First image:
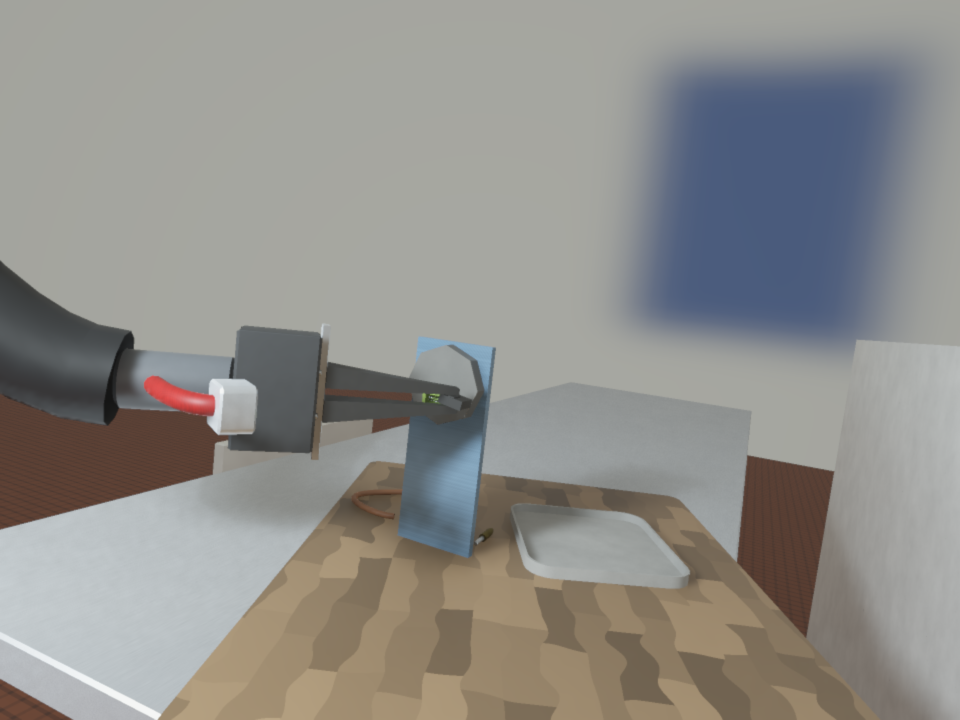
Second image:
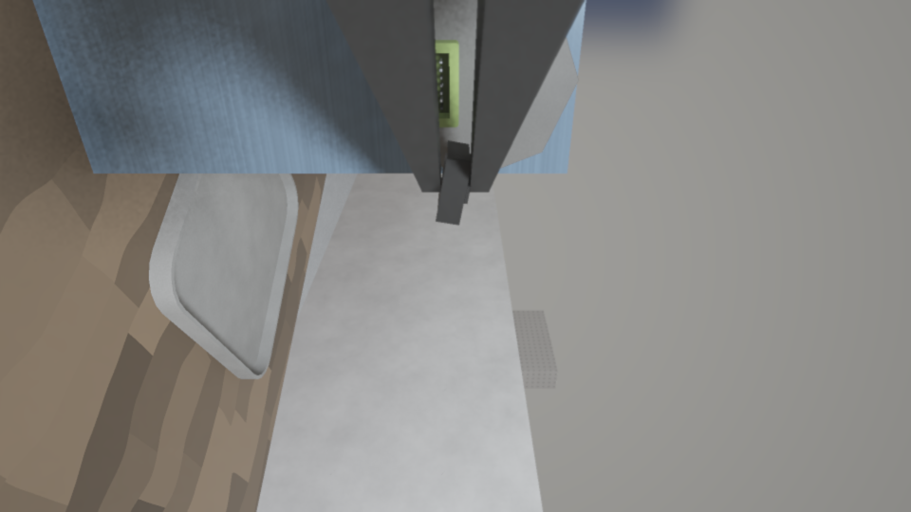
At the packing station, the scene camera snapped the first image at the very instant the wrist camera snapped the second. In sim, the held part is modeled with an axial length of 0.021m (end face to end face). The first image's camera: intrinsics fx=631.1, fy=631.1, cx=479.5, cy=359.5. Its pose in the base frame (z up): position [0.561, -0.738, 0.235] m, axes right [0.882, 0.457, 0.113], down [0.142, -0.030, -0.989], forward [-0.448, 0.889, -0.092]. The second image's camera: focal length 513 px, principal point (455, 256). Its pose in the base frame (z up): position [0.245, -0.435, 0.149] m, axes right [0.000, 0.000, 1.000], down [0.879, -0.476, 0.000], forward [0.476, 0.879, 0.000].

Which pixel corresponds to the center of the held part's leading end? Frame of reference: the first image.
(461, 399)
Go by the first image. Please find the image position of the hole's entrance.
(435, 399)
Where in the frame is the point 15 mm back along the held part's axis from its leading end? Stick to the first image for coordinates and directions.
(453, 401)
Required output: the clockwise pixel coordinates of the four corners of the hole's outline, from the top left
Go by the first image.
(425, 393), (445, 397), (444, 406), (424, 402)
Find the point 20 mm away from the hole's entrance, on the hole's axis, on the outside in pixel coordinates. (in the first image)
(423, 401)
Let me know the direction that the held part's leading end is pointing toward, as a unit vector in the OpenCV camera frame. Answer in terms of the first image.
[0.43, -0.04, 0.90]
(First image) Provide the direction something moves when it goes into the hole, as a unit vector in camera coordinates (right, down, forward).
[0.46, -0.03, 0.89]
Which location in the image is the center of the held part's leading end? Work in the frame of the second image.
(453, 169)
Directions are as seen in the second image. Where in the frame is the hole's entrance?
(437, 86)
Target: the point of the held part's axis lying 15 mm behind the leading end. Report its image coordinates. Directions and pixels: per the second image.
(453, 185)
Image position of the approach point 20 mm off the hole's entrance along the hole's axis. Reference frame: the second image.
(435, 99)
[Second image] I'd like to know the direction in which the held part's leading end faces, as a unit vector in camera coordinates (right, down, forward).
[0.00, -0.51, 0.86]
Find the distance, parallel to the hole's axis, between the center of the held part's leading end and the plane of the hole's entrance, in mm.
3.4 mm
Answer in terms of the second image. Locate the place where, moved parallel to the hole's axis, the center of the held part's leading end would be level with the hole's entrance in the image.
(453, 166)
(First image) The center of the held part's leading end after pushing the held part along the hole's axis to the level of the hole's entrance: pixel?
(463, 399)
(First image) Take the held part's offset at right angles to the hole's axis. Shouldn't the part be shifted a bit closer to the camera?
No
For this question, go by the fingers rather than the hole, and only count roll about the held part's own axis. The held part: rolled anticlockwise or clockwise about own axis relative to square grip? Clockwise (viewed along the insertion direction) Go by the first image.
Clockwise
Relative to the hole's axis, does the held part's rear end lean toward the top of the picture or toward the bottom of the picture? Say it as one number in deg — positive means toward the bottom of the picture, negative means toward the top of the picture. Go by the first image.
1
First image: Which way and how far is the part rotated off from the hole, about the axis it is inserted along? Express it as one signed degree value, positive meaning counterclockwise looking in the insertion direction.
-10°
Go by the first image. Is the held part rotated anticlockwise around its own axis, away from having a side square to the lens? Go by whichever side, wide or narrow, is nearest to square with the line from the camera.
No
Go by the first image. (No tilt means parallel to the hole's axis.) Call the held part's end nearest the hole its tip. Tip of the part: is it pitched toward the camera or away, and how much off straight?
Away, 2°
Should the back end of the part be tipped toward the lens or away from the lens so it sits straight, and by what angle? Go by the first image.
Away from the lens, 2°
